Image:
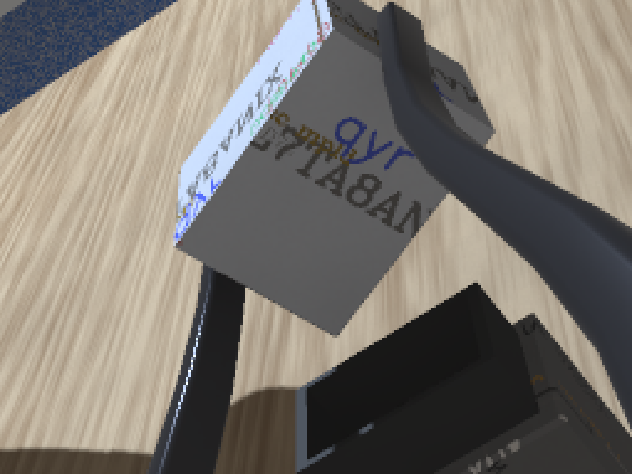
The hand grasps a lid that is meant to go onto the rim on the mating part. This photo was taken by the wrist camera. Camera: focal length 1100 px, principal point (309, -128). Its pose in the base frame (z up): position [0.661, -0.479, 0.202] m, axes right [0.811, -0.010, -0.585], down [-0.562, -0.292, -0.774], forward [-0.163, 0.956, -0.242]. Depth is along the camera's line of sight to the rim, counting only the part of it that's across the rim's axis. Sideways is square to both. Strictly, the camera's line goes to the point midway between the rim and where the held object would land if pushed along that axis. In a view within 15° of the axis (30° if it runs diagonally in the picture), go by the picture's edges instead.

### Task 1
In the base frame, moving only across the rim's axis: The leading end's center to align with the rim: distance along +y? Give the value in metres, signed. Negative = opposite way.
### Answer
-0.017
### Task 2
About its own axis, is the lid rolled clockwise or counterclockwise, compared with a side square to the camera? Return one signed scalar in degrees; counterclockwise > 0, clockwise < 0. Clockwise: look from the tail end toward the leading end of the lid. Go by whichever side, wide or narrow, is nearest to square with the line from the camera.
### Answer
-21
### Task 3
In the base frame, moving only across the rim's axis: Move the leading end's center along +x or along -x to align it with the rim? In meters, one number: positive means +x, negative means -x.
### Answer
-0.011
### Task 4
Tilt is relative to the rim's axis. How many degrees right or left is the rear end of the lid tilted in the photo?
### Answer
19° left.
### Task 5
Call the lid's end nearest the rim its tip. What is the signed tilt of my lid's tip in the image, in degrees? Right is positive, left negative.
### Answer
19°
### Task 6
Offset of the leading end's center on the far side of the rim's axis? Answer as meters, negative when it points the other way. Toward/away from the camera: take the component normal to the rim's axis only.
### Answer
+0.012
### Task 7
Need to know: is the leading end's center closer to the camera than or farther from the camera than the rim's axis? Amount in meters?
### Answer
0.012 m farther
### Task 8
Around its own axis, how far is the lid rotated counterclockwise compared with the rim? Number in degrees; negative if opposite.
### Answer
+5
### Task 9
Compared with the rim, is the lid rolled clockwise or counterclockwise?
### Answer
Counterclockwise
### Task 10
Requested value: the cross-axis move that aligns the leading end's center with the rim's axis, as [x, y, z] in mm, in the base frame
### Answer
[-11.3, -17.3, 0.0]
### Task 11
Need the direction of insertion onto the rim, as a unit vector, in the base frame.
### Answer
[0.00, 0.00, -1.00]
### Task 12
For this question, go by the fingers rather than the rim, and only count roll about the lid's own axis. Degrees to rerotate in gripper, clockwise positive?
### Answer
+7°
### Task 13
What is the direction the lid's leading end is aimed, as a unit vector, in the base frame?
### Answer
[0.33, 0.02, -0.94]
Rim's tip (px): (388, 374)
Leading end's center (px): (403, 196)
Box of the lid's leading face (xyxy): [324, 66, 497, 338]
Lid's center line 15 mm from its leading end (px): (316, 144)
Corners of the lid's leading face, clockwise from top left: (464, 66), (497, 131), (337, 338), (324, 251)
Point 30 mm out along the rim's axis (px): (250, 211)
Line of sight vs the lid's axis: 66°
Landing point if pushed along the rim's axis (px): (444, 247)
